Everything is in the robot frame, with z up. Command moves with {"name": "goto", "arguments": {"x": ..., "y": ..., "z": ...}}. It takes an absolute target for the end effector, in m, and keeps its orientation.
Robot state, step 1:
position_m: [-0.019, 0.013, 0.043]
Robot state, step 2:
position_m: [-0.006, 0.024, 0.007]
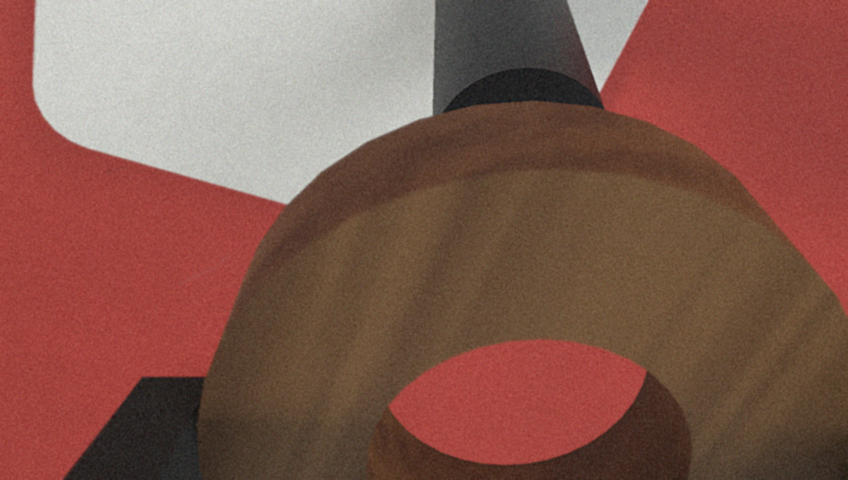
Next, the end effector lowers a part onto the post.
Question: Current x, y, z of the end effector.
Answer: [-0.006, 0.024, 0.007]

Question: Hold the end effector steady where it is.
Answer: {"name": "goto", "arguments": {"x": -0.006, "y": 0.024, "z": 0.007}}

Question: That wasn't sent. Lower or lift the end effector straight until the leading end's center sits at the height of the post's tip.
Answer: {"name": "goto", "arguments": {"x": -0.006, "y": 0.024, "z": -0.028}}
